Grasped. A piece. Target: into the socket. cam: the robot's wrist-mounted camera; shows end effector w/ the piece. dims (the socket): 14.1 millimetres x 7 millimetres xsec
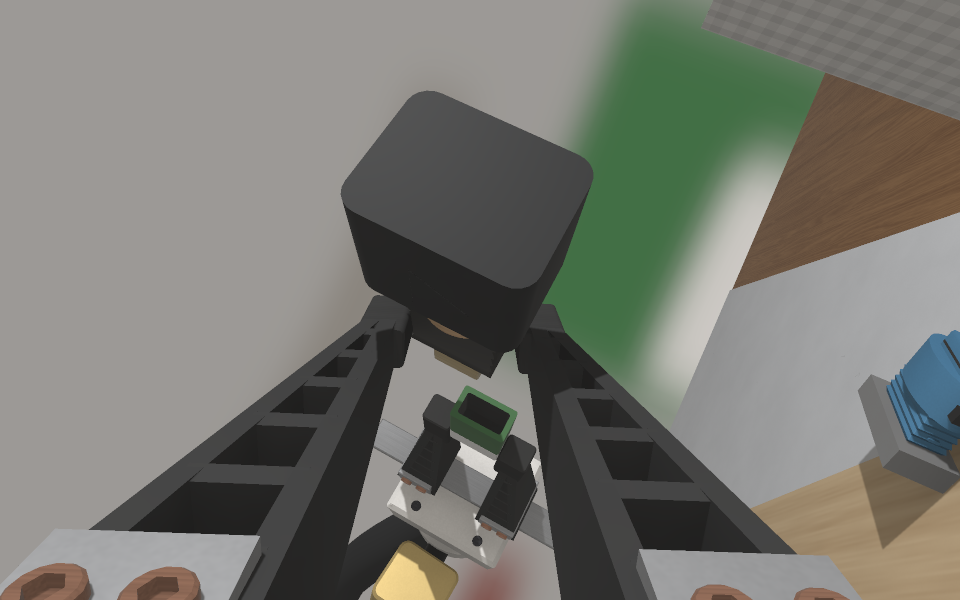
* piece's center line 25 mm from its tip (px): [462, 325]

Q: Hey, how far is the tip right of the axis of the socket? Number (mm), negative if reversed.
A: -8.3

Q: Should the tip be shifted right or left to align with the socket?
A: right

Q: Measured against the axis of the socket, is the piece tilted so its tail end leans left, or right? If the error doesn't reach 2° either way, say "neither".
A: neither

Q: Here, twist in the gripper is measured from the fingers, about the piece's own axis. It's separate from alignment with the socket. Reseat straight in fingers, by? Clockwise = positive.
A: -26°

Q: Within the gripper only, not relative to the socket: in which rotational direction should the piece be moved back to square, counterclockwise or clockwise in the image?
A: Counterclockwise
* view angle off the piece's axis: 19°
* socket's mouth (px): [484, 413]
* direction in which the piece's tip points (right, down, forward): [-0.06, 0.42, 0.91]

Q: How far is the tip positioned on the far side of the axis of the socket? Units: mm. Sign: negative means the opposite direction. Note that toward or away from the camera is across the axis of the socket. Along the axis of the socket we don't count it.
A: +10.7

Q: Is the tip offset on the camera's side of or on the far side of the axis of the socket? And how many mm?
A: 10.7 mm to the far side
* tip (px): [461, 359]
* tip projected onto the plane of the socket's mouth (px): [460, 375]
